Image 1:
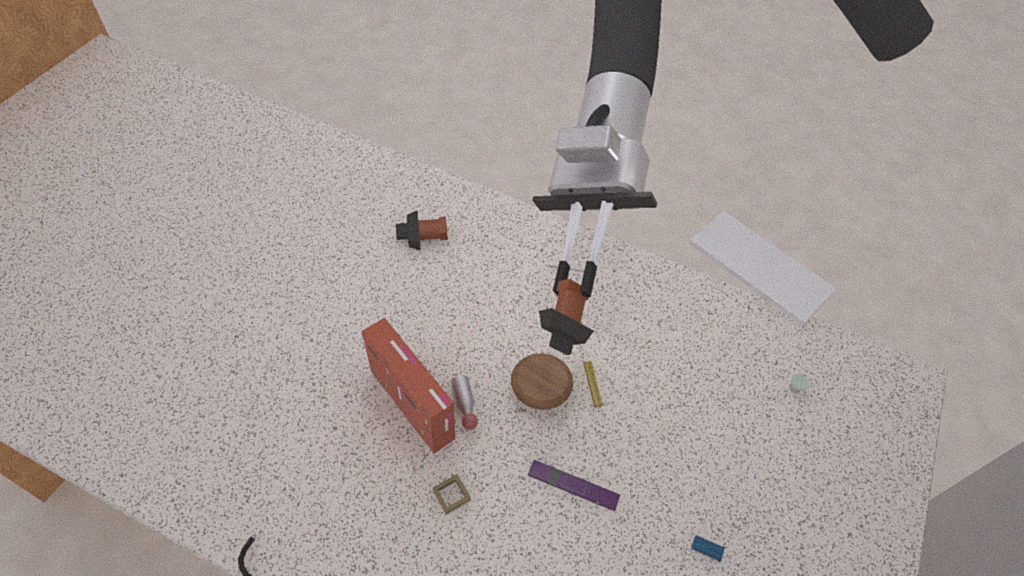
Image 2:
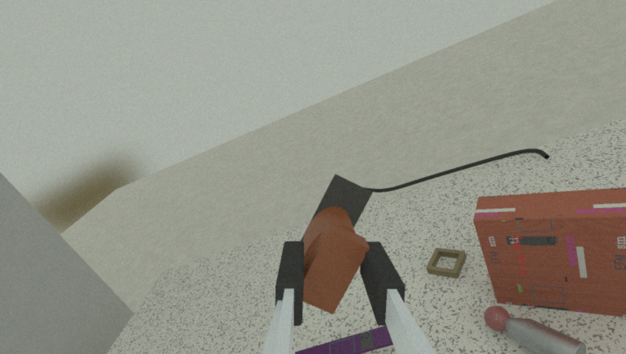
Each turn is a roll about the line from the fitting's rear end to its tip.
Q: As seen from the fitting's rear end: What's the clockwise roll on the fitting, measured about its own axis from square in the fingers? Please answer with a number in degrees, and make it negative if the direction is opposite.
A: 26
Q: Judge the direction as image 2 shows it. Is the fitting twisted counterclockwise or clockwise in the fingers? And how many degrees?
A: 26° clockwise
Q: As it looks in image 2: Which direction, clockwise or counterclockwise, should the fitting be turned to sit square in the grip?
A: counterclockwise
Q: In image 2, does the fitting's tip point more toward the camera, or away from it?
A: away
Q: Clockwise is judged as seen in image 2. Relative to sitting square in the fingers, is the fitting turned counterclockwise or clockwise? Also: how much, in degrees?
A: 26° clockwise
